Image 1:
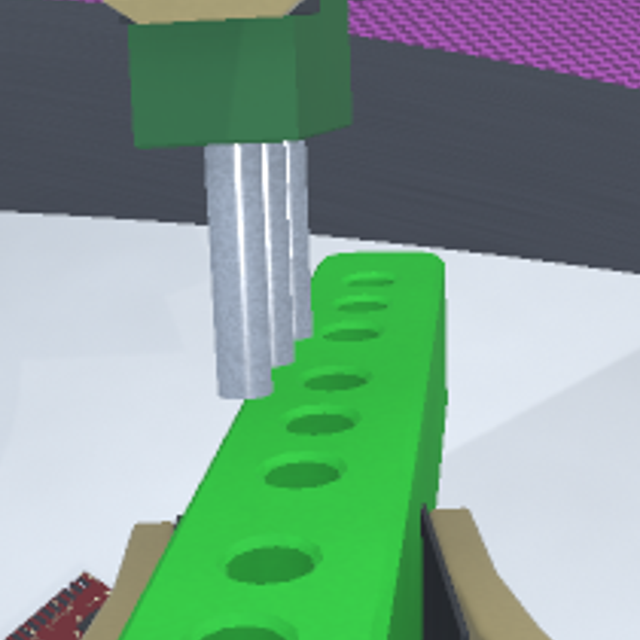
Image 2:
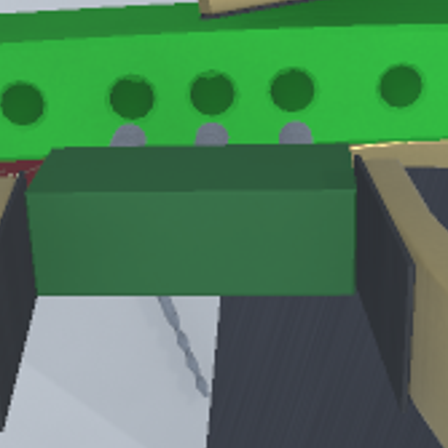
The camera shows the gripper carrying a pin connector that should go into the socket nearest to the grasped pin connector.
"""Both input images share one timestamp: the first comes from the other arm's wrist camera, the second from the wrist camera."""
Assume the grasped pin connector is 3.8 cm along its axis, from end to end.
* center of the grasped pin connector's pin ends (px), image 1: (269,361)
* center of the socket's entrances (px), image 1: (319,419)
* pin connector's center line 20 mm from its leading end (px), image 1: (260,152)
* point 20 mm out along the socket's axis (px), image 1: (307,215)
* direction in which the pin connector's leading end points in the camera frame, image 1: [0.04, 0.93, 0.37]
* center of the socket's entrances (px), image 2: (212,96)
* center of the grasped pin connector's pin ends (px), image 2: (212,137)
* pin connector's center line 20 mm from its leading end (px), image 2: (202,188)
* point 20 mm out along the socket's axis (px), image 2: (218,139)
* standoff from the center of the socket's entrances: 5.8 mm
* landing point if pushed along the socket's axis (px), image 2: (210,125)
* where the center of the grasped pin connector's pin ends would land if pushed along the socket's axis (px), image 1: (273,417)

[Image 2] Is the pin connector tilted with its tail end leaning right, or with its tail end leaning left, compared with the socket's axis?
left

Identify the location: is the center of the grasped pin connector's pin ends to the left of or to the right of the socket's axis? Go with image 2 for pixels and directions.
left

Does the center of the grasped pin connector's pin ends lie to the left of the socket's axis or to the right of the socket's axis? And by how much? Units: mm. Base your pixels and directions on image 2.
0.8 mm left

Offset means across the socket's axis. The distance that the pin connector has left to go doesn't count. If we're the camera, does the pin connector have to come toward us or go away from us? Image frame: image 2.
toward us

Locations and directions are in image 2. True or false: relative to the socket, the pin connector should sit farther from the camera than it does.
False

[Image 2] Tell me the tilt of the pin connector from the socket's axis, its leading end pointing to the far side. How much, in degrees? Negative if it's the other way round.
1

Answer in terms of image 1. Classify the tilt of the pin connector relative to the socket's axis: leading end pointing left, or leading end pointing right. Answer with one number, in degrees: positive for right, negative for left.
-1

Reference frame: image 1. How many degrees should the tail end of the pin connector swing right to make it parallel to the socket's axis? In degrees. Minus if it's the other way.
-1
